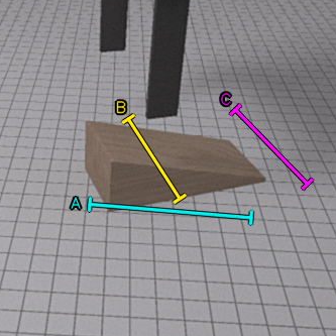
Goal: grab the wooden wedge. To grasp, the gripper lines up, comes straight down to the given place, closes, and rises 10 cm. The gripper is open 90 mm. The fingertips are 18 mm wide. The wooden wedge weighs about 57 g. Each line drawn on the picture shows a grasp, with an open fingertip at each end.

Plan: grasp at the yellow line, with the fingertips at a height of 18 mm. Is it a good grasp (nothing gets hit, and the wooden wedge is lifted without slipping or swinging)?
Yes.
